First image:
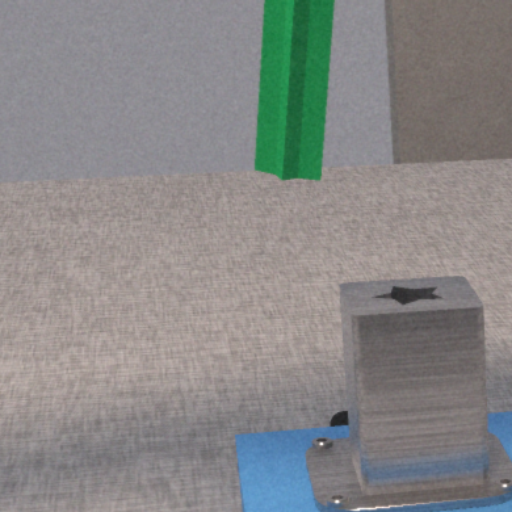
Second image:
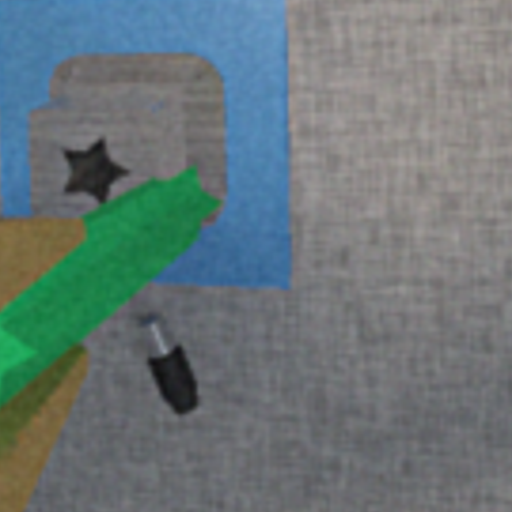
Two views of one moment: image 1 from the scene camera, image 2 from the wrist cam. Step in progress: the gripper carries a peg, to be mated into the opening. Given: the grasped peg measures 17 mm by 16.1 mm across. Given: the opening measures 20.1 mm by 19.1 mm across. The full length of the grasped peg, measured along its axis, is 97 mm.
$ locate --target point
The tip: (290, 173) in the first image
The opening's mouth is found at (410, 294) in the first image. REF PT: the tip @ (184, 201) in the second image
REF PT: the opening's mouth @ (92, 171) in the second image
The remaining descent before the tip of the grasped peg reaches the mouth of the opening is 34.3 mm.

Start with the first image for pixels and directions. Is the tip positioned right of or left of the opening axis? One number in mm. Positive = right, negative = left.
-29
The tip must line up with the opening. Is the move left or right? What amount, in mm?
right, 29 mm
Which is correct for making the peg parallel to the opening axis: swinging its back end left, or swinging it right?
left
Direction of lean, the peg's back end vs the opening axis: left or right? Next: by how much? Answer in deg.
right, 8 degrees
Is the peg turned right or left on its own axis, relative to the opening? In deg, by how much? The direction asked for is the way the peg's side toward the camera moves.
right, 1 degree
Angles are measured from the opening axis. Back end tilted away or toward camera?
toward
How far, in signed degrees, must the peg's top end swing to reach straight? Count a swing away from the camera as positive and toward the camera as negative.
+3°
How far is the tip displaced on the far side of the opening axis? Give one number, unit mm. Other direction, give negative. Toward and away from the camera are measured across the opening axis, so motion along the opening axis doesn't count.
-4
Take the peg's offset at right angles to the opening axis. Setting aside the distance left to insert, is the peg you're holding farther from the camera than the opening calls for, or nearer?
Nearer
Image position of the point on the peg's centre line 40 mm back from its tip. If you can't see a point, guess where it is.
(300, 13)
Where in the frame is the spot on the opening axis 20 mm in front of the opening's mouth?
(406, 221)
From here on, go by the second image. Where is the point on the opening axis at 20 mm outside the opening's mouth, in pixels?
(73, 190)
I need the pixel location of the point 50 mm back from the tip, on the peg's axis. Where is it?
(105, 256)
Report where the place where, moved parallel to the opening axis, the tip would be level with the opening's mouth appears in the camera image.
(203, 167)
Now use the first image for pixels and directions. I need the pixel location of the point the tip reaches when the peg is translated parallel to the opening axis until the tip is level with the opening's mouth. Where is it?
(300, 303)
